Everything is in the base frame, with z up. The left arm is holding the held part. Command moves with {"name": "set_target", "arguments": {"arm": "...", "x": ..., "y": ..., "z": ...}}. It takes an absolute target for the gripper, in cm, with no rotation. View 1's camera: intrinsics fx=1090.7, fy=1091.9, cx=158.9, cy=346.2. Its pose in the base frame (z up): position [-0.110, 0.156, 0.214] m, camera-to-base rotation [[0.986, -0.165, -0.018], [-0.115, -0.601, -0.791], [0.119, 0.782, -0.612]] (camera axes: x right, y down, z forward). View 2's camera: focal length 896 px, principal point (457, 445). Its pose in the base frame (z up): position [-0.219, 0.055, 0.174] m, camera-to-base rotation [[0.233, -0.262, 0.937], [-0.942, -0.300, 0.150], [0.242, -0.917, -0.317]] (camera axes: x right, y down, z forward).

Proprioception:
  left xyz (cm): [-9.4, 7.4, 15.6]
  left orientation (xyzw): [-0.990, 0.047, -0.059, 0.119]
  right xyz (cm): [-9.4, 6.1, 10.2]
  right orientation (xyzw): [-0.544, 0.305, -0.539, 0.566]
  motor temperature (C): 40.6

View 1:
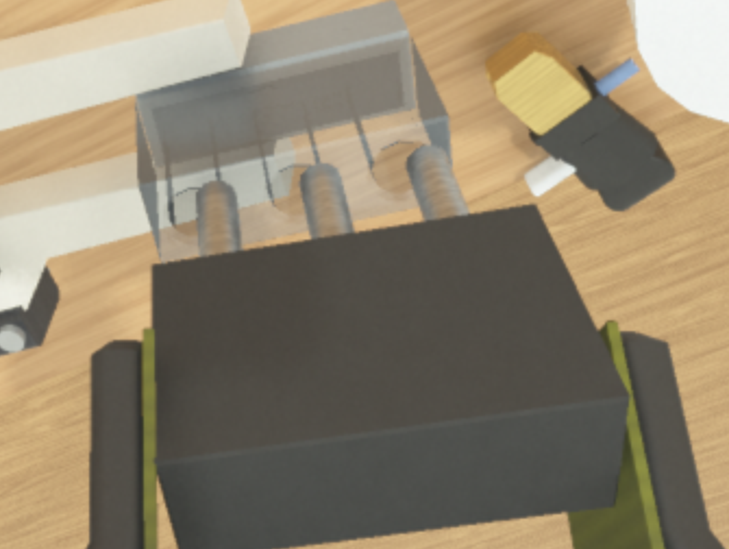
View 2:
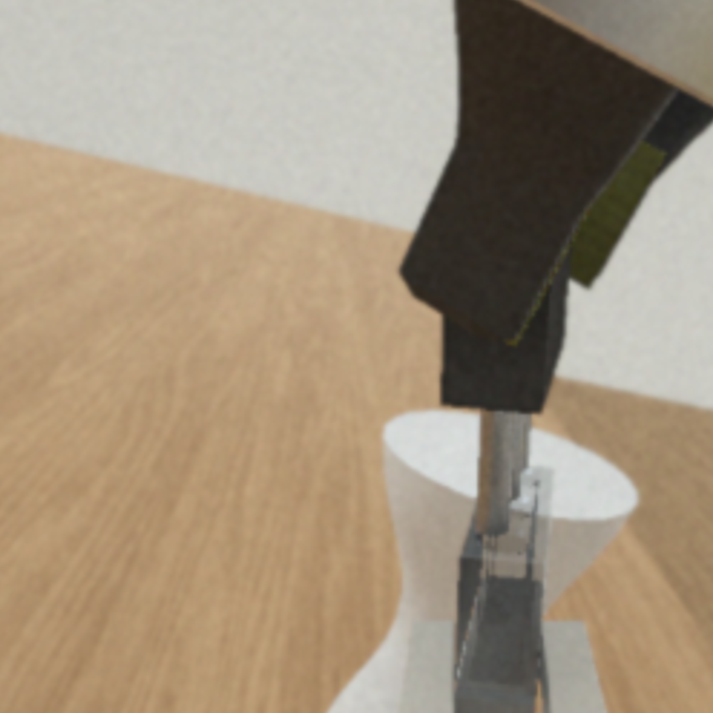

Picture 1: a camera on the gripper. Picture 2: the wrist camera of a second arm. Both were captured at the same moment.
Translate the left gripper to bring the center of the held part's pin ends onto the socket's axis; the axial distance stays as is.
{"name": "set_target", "arguments": {"arm": "left", "x": -9.6, "y": 7.2, "z": 15.6}}
